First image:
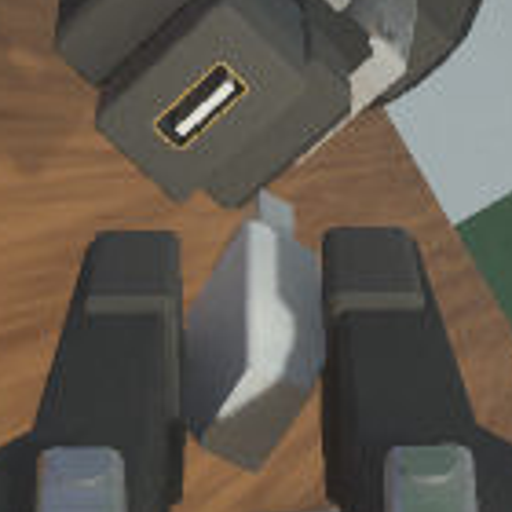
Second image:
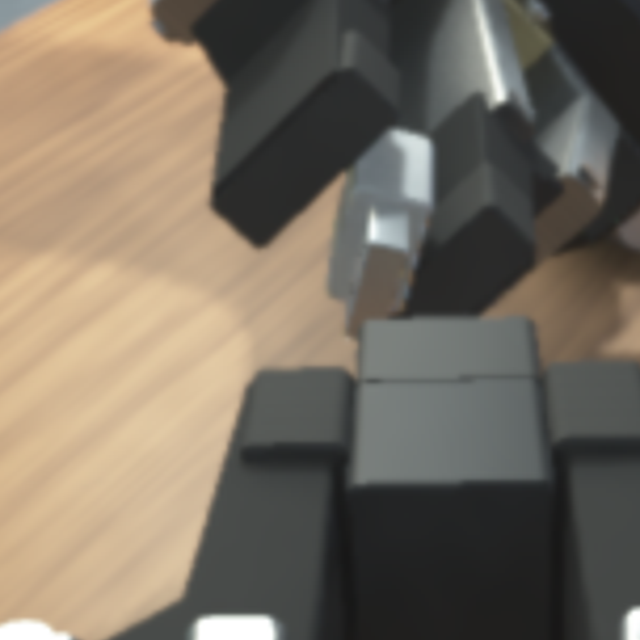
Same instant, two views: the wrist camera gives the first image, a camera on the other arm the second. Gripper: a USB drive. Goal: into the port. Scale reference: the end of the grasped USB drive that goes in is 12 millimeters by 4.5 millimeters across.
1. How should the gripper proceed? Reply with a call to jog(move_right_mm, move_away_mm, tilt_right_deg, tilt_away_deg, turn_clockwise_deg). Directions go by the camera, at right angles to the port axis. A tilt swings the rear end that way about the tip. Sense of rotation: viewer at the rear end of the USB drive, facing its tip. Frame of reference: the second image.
jog(7.9, 1.2, 0, 0, 17)

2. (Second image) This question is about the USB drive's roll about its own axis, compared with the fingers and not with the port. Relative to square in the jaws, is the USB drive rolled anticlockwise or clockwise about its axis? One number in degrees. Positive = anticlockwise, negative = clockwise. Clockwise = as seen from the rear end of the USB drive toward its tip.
-30

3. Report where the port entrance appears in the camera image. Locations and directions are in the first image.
(199, 106)

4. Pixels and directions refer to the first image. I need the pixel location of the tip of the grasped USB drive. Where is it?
(251, 237)

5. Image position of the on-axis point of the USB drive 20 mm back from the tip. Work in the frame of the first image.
(252, 321)

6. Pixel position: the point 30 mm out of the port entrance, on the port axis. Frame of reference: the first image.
(194, 205)

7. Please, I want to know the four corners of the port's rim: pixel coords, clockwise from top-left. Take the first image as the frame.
(153, 125), (220, 62), (246, 88), (179, 149)

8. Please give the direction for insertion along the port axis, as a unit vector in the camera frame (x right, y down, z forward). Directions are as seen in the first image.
[0.03, -0.49, 0.87]

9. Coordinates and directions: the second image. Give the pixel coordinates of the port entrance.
(449, 430)

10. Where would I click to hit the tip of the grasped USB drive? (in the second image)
(375, 295)

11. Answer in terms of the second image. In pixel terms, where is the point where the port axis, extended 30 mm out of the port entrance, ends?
(446, 303)

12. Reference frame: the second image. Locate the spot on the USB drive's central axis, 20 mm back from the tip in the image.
(379, 226)

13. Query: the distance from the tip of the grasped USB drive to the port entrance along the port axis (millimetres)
29.1

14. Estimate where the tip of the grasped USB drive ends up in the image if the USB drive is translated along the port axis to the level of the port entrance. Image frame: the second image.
(368, 418)

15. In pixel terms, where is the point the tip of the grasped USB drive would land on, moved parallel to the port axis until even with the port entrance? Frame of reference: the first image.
(249, 139)
